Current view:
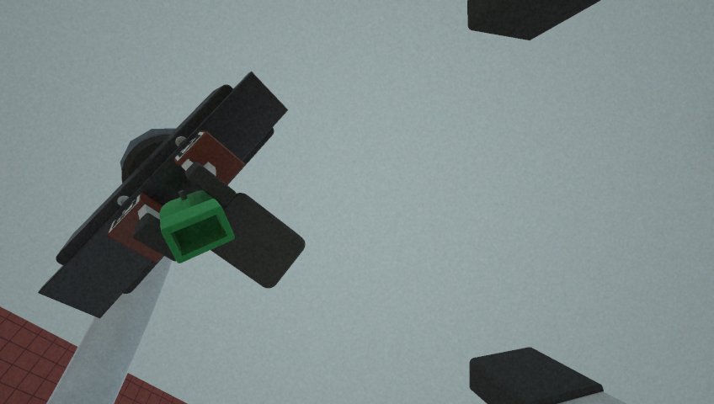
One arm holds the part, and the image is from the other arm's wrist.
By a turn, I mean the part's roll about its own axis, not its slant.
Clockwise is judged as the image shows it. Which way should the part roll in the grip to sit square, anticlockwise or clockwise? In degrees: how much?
28° anticlockwise
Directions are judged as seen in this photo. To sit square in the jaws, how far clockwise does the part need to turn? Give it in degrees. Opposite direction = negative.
-28
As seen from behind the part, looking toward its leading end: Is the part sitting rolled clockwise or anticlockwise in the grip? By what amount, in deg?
28° anticlockwise
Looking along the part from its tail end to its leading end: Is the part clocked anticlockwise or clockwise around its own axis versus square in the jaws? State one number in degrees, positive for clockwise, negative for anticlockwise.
-28
